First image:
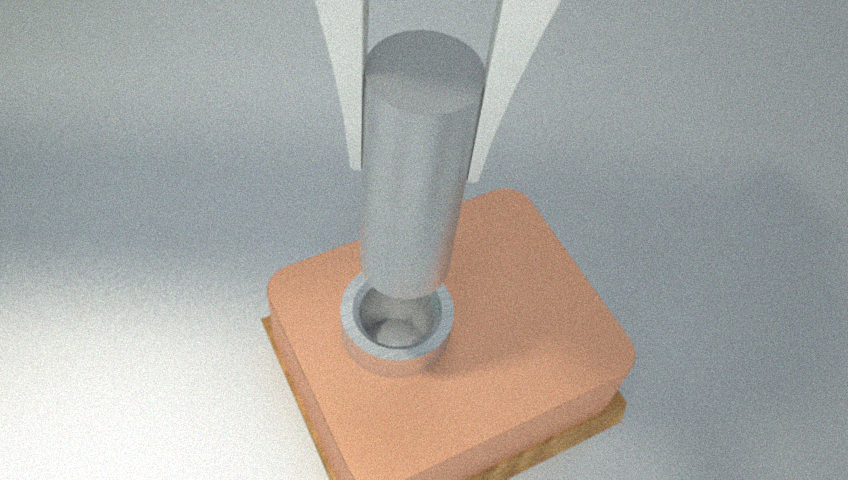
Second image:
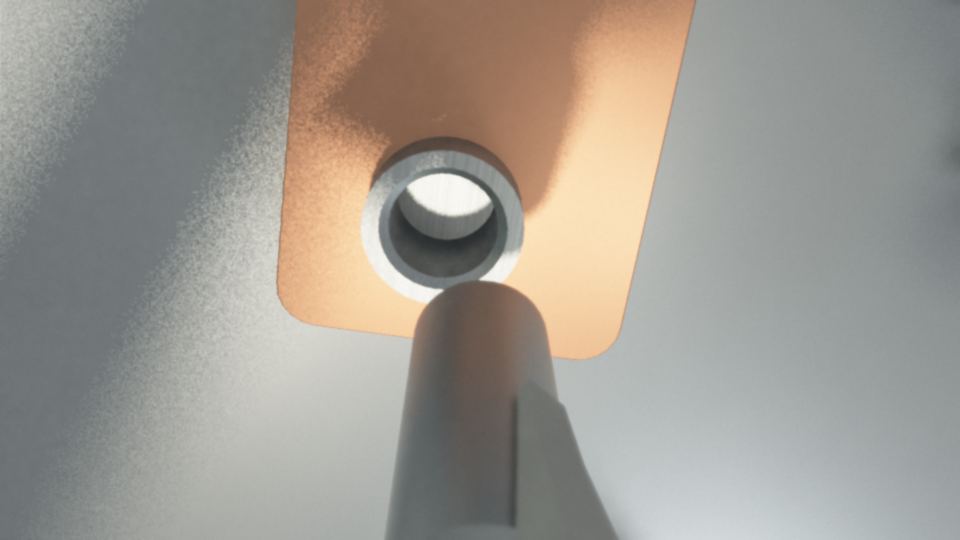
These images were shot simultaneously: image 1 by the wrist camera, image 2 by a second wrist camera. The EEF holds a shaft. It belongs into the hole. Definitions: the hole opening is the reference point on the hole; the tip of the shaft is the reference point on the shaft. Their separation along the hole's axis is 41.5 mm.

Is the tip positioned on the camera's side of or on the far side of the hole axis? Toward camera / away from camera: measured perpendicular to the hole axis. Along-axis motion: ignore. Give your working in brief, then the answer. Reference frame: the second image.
The second image: tip at [480, 342], hole at [443, 230]
The first image: tip at [405, 260], hole at [397, 309]
Let g be the gap along the axis, d the offset away from the second image's camera, and s the offset to the right in the second image
s ≈ 8.0 mm
In the second image it looks 18.4 mm out along the axis: 0.34 g + 0.94 d - 0.06 s = 18.4
In the first image it looks 12.6 mm out along the axis: 0.5 g - 0.52 d - 0.69 s = 12.6
Solving: g = 41.5 mm, d = 5.1 mm
Answer: Far side
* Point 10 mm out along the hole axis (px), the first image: [399, 292]
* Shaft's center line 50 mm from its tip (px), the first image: [419, 124]
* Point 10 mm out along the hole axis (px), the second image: [441, 246]
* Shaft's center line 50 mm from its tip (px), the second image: [482, 526]
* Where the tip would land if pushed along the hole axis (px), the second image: [479, 255]
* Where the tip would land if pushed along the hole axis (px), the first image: [396, 337]

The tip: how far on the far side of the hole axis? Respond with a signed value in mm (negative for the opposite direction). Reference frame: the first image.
-9.6
